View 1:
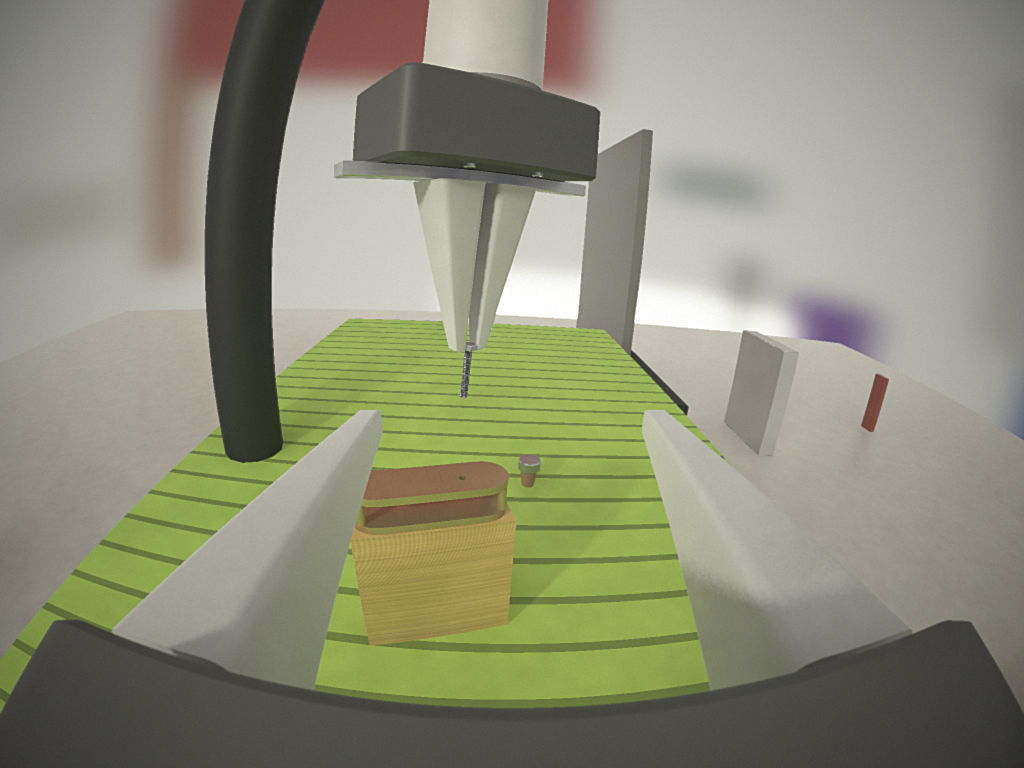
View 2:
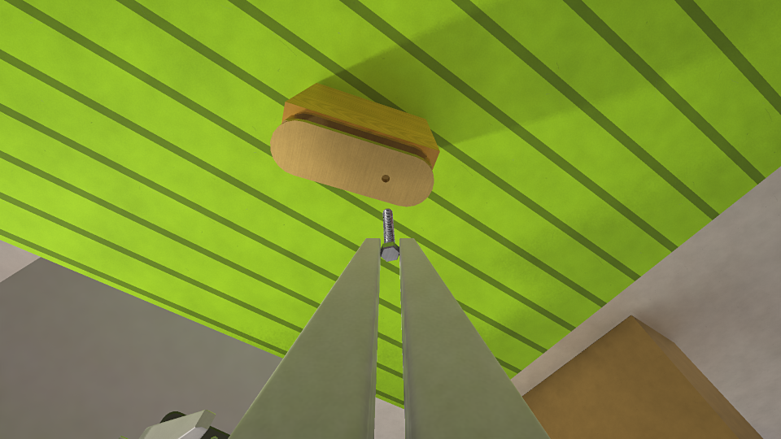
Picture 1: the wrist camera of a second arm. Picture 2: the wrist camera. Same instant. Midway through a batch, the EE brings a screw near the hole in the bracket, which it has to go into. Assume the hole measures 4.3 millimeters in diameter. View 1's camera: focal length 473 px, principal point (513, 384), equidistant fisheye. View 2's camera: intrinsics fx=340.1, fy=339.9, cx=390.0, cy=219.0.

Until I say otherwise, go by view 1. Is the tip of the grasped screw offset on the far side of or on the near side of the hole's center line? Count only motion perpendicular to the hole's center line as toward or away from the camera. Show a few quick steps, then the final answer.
View 1: tip at (463, 396), hole at (462, 477)
View 2: tip at (387, 212), hole at (385, 178)
Let g be the gap along the axis, d the offset away from view 1's camera, and s the offset to the right in view 1
s ≈ -0.3 mm
In view 1 it looks 39.6 mm out along the axis: 0.85 g + 0.52 d = 39.6
In view 2 it looks 13.5 mm out along the axis: 0.36 g - 0.81 d + 0.46 s = 13.5
Solving: g = 44.7 mm, d = 3.0 mm
Final answer: far side
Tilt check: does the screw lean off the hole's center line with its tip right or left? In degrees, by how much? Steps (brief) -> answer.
Tip at (463, 396)
20 mm back along its center line: (467, 358)
If it were straight, that would be at (464, 358)
The difference has a component of 2.9 px right
At about 2.09 px/mm, that's 2.9 / 2.09 = 1.4 mm
Its rear end leans asin(1.4 / 20) = 4° that way, so its tip points left
Final answer: 4 degrees left
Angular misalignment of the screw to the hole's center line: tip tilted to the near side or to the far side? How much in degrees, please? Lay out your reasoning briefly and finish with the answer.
If it were straight, the screw would be seen about 68° from end-on
It's seen about 66° from end-on
Its rear end leans 68 - 66 = 2° to the near side, so its tip points to the far side
Final answer: 2 degrees to the far side
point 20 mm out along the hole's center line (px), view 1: (463, 444)
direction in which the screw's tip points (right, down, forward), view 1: [-0.13, 0.92, 0.37]
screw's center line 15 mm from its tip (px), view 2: (388, 233)
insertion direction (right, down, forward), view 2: [0.00, -0.47, 0.88]
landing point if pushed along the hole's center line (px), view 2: (388, 173)
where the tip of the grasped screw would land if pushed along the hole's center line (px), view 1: (461, 474)
